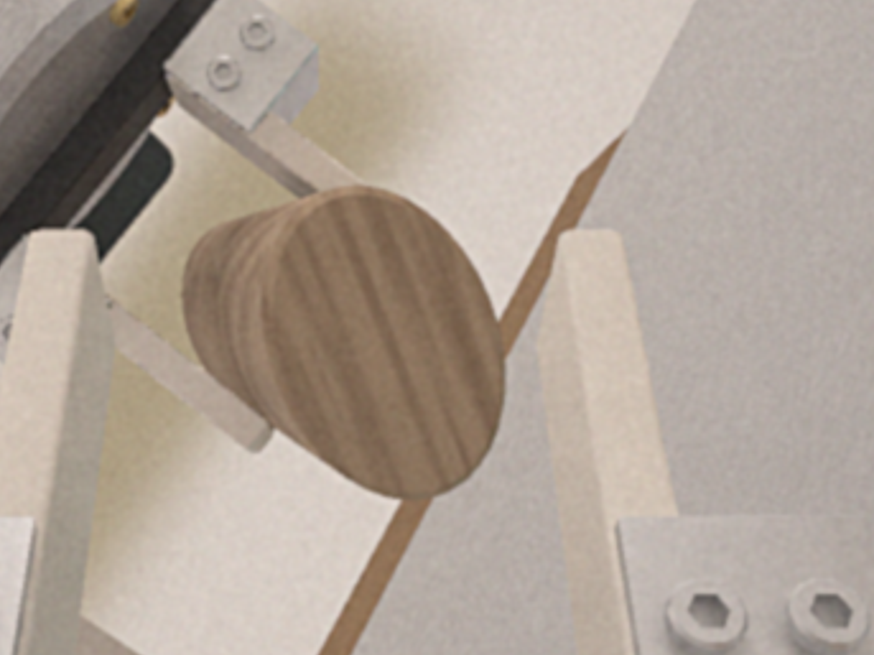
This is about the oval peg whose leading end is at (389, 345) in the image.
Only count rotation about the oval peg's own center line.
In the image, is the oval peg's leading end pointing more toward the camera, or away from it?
Toward
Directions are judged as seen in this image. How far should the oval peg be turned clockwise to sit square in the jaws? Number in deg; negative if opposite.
-28
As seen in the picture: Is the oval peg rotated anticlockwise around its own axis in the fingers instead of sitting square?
No
